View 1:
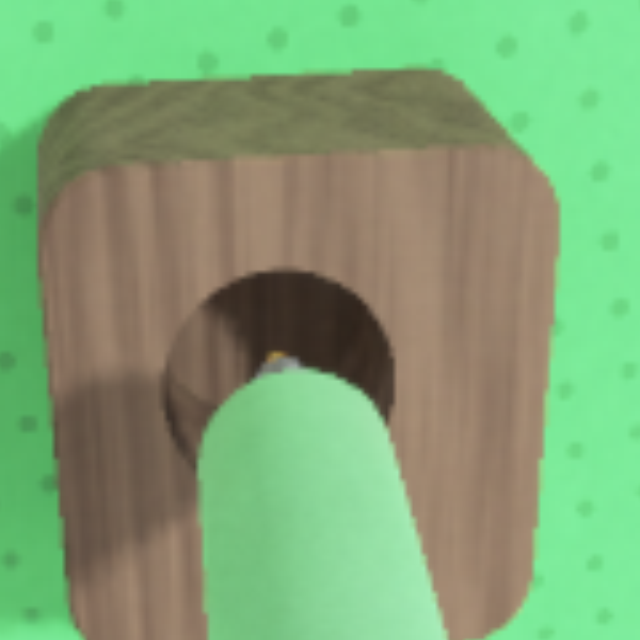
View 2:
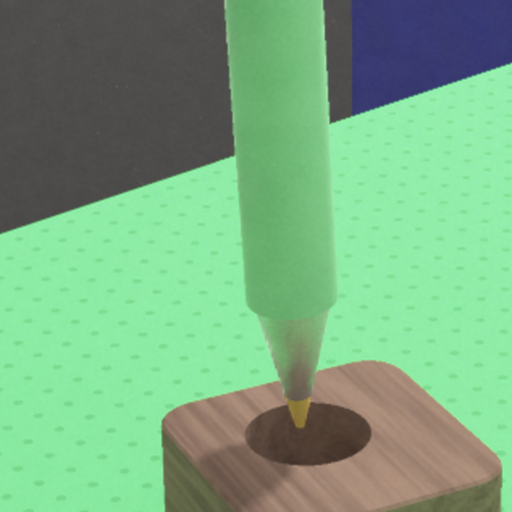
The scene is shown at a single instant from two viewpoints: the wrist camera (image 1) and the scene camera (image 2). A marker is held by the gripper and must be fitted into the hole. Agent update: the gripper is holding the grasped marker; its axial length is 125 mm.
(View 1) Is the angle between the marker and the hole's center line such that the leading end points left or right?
right
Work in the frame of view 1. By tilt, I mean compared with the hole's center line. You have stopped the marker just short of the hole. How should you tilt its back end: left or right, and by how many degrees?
Right, 3°
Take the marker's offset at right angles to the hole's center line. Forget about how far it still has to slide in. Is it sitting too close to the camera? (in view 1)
Yes
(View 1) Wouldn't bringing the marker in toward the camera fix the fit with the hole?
No
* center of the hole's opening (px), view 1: (279, 390)
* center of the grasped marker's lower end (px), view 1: (277, 360)
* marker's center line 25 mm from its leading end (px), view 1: (293, 454)
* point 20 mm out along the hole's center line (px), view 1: (301, 463)
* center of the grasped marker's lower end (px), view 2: (300, 425)
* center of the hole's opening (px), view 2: (308, 433)
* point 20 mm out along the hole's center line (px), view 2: (306, 339)
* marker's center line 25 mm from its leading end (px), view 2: (292, 310)
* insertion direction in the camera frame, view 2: [0.00, 0.93, 0.37]
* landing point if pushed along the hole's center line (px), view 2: (300, 426)
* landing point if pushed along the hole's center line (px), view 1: (276, 359)
